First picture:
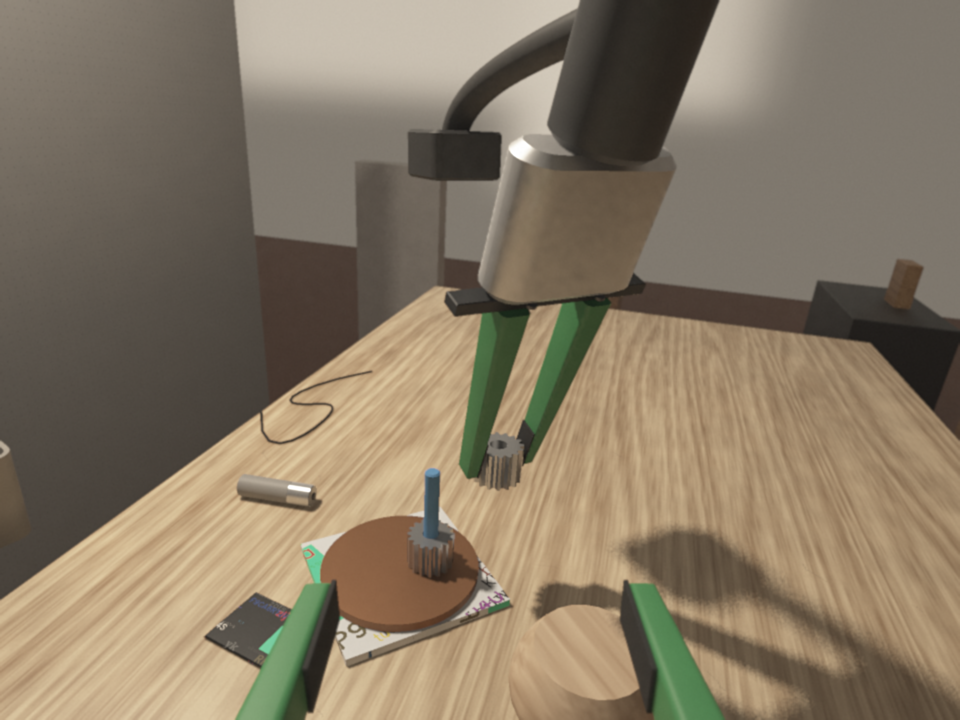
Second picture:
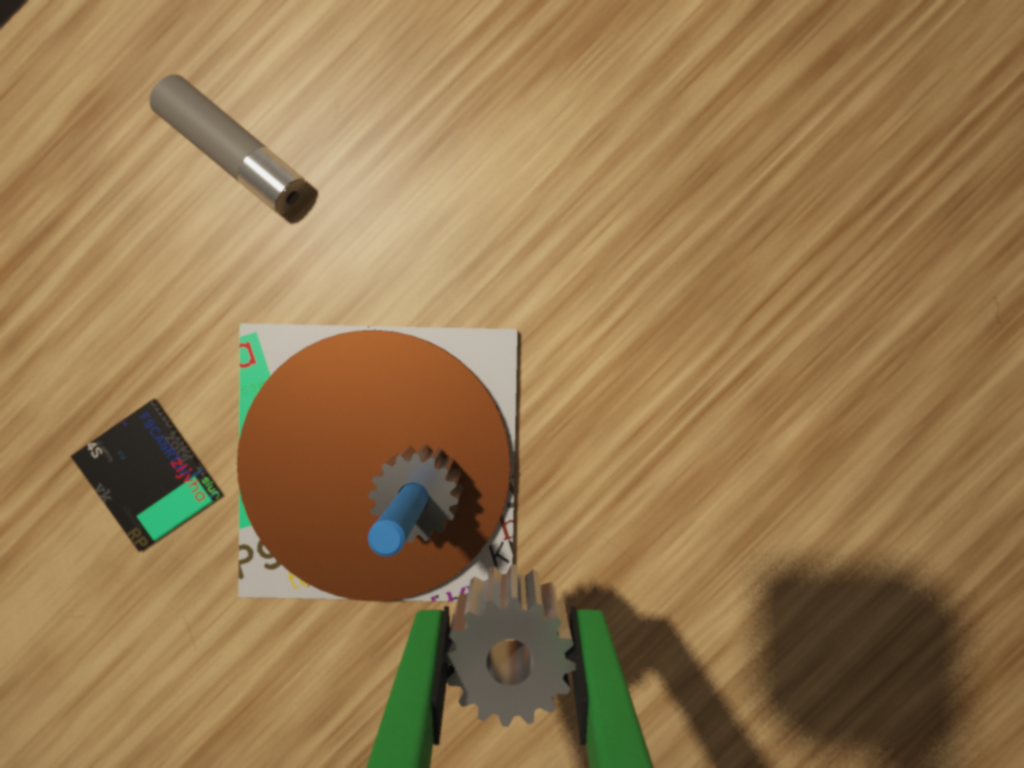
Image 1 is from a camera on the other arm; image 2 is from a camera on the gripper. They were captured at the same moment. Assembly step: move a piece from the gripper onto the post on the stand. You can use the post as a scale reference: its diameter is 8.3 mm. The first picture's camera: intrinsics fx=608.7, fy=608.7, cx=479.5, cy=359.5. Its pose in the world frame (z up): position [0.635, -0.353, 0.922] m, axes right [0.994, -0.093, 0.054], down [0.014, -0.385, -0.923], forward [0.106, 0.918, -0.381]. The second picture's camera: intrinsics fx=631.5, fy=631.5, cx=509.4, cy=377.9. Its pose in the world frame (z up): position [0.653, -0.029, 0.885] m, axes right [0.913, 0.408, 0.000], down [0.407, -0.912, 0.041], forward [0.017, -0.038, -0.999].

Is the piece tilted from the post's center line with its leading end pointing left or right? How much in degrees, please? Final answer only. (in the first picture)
0.0°

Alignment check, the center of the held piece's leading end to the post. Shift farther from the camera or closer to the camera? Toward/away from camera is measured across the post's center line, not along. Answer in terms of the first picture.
Farther

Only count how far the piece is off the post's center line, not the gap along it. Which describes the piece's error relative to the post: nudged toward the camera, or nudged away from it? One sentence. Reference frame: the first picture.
It's nudged toward the camera.

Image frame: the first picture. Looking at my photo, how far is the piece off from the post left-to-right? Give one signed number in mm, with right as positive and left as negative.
+34 mm

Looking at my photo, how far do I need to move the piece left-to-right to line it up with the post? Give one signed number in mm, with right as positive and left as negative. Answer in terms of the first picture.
-34 mm
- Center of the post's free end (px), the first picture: (432, 471)
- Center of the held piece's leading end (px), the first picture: (496, 476)
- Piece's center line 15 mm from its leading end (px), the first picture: (498, 451)
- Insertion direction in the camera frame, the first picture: [-0.05, 0.92, 0.38]
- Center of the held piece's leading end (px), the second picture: (509, 620)
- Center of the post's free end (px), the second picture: (385, 539)
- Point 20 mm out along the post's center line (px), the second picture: (365, 570)
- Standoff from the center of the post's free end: 0 mm
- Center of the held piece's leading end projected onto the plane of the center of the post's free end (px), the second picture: (509, 620)
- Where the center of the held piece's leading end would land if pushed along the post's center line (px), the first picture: (496, 476)

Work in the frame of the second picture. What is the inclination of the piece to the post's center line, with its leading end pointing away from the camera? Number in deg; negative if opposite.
0.0

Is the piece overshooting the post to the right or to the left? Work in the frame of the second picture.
right

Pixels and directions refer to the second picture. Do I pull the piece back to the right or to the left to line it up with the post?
left
